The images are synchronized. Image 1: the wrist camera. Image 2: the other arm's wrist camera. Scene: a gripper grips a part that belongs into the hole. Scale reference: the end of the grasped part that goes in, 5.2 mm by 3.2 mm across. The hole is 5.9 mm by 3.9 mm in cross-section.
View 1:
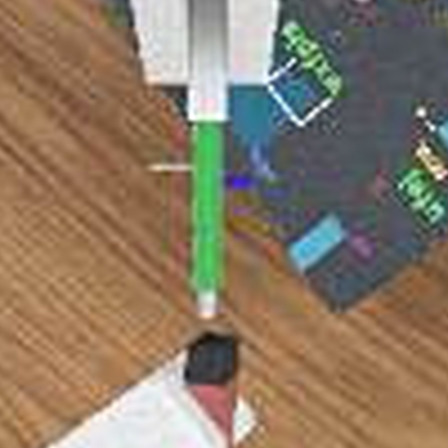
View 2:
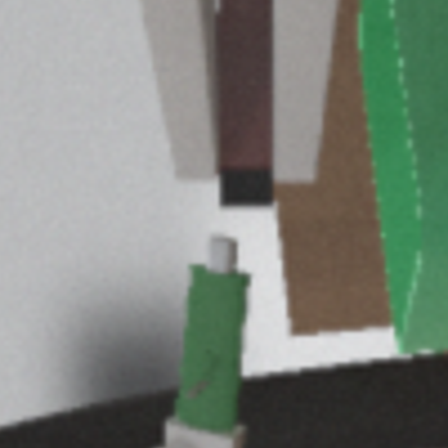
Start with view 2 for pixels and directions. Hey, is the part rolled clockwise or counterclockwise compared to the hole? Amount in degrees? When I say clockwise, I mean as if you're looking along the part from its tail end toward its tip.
Unclear from this view: somewhere between 0° and 37° counterclockwise. A closer look or another angle would help.

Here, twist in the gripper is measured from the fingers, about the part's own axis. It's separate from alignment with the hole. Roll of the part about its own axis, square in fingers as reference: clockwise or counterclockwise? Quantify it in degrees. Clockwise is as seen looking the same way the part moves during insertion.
Unclear from this view: probably between 28° clockwise and 9° counterclockwise. A closer look or another angle would help.

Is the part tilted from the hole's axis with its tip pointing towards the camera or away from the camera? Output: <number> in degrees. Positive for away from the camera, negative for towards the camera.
1

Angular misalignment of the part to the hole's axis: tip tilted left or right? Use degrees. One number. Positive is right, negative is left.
6

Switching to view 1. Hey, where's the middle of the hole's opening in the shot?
(213, 339)

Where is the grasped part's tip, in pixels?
(207, 312)

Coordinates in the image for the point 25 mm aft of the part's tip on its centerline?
(207, 165)

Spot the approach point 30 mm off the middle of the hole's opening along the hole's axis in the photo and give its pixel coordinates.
(223, 163)

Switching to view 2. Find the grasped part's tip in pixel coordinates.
(223, 238)

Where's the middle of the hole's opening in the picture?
(246, 205)

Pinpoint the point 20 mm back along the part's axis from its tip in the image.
(212, 352)

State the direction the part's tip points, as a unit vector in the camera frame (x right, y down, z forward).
[0.10, -0.96, -0.27]

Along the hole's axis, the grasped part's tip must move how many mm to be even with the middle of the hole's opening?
5.6 mm

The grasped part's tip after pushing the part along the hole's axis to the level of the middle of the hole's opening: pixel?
(223, 205)

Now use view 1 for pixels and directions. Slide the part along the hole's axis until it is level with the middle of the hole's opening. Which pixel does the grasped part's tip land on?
(205, 345)

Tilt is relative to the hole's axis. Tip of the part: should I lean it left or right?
Left.

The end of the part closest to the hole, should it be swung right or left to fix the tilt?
It should be swung left.
